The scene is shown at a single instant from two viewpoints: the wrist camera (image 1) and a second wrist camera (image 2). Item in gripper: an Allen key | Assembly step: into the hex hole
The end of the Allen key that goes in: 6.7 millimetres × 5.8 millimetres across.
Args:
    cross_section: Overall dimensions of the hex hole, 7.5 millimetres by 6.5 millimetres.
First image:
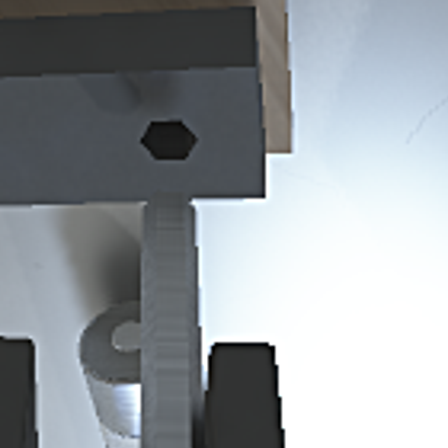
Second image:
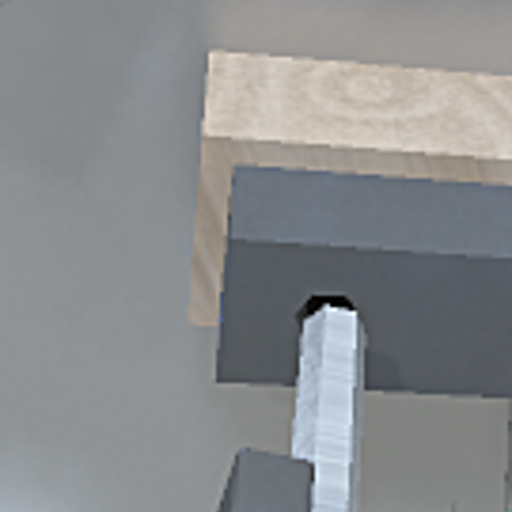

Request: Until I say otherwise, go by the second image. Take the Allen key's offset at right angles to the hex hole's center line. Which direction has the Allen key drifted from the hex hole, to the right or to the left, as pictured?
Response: It has drifted to the right.
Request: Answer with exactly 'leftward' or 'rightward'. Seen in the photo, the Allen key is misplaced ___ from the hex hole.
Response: rightward
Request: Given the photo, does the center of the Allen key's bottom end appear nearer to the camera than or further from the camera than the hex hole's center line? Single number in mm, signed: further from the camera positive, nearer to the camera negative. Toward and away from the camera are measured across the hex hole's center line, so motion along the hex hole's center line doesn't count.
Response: -5.1
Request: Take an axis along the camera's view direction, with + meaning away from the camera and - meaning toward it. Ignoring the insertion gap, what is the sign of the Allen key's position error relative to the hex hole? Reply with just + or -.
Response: -
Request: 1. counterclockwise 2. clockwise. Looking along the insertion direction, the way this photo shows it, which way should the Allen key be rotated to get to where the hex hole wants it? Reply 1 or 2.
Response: 1
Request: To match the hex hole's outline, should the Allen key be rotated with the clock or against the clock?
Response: against
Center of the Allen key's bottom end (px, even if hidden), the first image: [169, 206]
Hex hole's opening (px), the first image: [168, 140]
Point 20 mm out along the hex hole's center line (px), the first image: [158, 255]
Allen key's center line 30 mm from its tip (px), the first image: [172, 404]
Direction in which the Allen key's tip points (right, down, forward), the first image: [0.01, -0.57, 0.82]
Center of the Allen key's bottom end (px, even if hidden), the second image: [334, 325]
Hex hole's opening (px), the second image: [327, 317]
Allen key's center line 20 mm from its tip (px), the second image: [325, 473]
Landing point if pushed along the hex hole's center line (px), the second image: [333, 283]
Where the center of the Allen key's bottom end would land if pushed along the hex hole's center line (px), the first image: [171, 170]
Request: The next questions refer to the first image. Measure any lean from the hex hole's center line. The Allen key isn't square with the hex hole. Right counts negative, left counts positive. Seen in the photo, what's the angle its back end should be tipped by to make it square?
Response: 4°
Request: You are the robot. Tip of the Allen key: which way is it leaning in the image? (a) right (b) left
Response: b
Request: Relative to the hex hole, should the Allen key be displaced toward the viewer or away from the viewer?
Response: Toward the viewer
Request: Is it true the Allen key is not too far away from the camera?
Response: No
